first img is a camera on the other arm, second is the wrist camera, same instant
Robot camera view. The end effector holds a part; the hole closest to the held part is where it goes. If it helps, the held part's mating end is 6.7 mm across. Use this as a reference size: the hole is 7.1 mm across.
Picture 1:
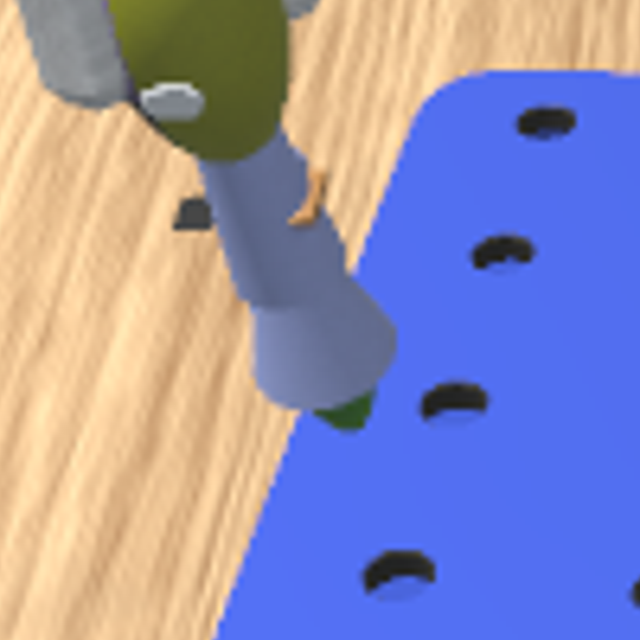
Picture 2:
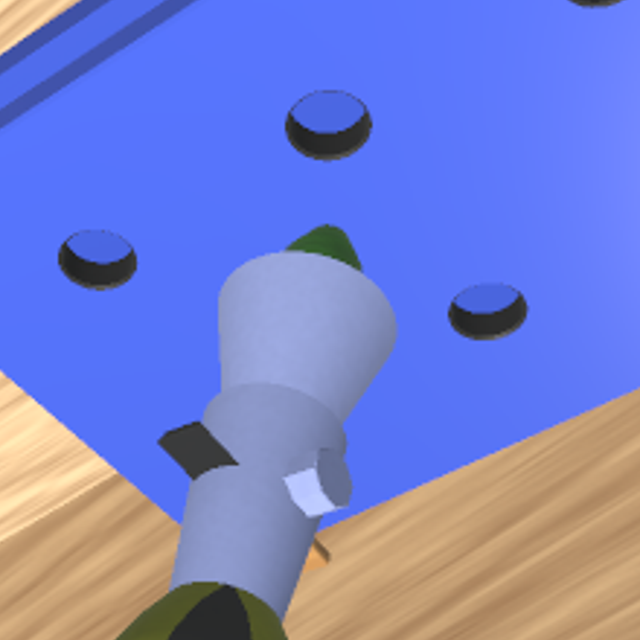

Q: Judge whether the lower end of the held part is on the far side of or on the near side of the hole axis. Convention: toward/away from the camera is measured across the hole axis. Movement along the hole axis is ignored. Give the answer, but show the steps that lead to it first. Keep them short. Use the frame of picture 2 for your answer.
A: Picture 2: tip at [329, 240], hole at [328, 126]
Picture 1: tip at [352, 419], hole at [398, 574]
Let g be the gap along the axis, d the offset away from picture 2's camera, and s the offset to the right in picture 2
s ≈ 0.0 mm
In picture 2 it looks 9.0 mm out along the axis: 0.61 g + 0.8 d = 9.0
In picture 1 it looks 15.6 mm out along the axis: 0.74 g - 0.54 d + 0.41 s = 15.6
Solving: g = 18.8 mm, d = -3.1 mm
Answer: near side
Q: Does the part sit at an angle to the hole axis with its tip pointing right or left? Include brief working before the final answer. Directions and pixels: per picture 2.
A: Tip at [329, 240]
30 mm back along its center line: [250, 518]
If it were straight, that would be at [333, 522]
The difference has a component of 82.7 px left
At about 14.16 px/mm, that's 82.7 / 14.16 = 5.8 mm
Its back end leans asin(5.8 / 30) = 11° that way, so its tip points right
Answer: right
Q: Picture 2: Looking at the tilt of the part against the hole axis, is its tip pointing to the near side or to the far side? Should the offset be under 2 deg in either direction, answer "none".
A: none
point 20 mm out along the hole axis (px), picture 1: [373, 423]
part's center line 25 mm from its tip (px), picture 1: [279, 241]
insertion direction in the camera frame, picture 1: [0.05, 0.75, 0.66]
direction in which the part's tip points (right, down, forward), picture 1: [0.17, 0.63, 0.75]
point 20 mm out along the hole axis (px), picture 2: [330, 277]
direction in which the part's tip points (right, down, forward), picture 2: [0.24, -0.77, 0.60]
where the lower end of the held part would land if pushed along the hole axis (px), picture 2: [327, 97]
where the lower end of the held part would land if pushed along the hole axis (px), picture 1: [377, 561]
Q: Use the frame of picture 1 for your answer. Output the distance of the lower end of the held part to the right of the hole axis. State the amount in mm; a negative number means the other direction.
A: -1.9
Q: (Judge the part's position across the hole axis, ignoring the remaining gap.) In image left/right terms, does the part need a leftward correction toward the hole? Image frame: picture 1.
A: No
